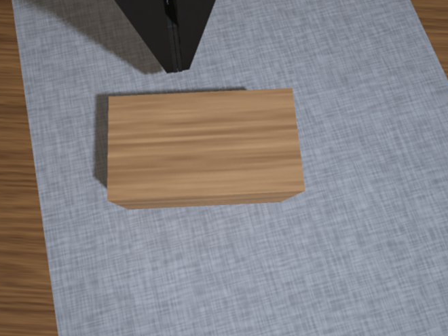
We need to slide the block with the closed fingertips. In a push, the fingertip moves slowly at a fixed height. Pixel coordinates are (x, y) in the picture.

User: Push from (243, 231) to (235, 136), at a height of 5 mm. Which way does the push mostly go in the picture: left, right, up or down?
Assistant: up

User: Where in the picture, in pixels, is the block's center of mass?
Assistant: (202, 154)

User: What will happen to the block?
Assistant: It slides, and turns counterclockwise by about 40° (seen from above).
